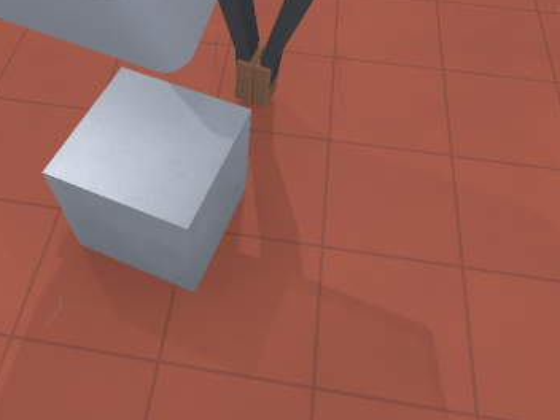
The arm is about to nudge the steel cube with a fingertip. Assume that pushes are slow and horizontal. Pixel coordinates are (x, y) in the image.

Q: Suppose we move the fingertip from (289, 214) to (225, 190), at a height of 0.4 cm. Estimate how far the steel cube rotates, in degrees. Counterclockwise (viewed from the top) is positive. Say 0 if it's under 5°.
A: 20
